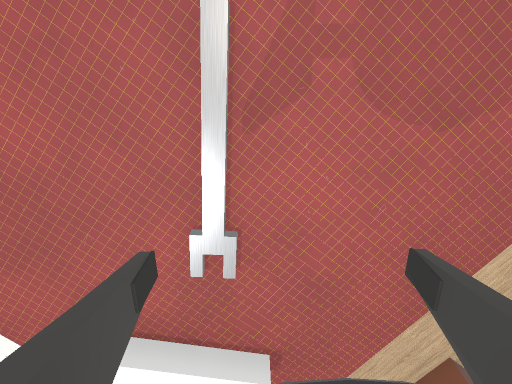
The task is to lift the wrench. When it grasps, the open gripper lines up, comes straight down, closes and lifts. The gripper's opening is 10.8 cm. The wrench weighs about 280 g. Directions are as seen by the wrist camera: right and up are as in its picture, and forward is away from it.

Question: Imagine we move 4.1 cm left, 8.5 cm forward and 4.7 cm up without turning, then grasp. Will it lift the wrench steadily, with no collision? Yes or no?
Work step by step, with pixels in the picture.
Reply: Open fingertips: (138, 169) and (289, 168)
Their height above the table: 0.7 cm
Way in: clear.
The fingers overlap it by 0.3 cm from their tips.
Width at the pads: 1.6 cm
Once gripped, the pads press on it head-on.
Weight: about 280 g
Center of mass: (214, 169), 0.0 cm horizontally from the middle of where it's gripped
The pads can hold that.
Answer: Yes

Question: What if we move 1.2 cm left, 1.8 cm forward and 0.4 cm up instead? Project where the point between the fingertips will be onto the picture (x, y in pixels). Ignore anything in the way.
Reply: (253, 246)

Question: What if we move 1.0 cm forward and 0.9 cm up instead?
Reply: (279, 238)

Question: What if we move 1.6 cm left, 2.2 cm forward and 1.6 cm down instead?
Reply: (245, 282)

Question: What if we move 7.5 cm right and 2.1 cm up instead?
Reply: (455, 213)

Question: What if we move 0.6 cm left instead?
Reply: (266, 262)

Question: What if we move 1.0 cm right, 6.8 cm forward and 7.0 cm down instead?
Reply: (288, 344)

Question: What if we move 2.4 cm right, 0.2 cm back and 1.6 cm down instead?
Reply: (338, 300)

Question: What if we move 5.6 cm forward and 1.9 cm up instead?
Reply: (273, 211)
